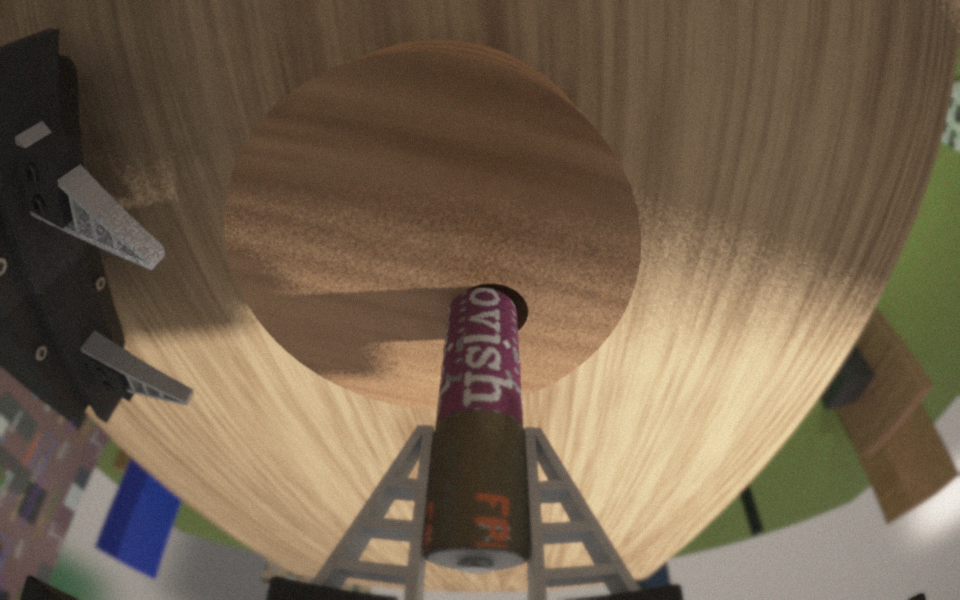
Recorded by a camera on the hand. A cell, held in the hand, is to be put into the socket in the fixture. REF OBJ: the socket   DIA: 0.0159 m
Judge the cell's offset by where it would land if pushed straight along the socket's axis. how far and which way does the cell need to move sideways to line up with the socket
1.7 mm right
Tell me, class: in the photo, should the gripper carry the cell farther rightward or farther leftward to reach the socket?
It should carry it farther rightward.
